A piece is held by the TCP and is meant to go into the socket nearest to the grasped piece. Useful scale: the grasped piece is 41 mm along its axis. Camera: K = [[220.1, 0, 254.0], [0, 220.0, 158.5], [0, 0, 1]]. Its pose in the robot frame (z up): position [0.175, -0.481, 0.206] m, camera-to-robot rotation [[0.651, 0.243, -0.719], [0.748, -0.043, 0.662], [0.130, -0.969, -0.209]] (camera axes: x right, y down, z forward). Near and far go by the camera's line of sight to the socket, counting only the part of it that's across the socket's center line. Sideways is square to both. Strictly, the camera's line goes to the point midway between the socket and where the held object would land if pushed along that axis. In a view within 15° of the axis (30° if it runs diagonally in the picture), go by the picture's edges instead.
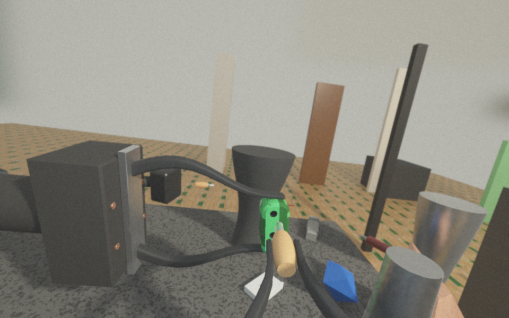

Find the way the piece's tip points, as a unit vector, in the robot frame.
[-0.75, 0.65, 0.09]
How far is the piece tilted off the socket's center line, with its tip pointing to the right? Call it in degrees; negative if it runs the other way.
7
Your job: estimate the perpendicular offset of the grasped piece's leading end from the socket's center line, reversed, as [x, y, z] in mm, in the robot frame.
[-0.8, -1.3, 1.3]
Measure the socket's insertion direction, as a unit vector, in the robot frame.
[-0.83, 0.55, 0.07]
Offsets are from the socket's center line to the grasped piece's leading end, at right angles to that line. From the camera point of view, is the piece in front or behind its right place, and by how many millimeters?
Behind, 2 mm
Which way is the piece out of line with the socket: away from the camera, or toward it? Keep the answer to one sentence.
It is out of line away from the camera.
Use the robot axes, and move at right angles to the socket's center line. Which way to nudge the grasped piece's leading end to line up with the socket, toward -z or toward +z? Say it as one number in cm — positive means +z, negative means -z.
0.1
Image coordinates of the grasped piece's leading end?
(279,224)
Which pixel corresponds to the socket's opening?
(273,213)
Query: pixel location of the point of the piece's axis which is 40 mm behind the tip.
(286,268)
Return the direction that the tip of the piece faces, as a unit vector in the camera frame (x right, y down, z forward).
[0.01, -0.30, 0.96]
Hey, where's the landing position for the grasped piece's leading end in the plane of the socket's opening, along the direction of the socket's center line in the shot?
(275,215)
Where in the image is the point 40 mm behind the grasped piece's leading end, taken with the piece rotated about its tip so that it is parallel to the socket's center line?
(296,267)
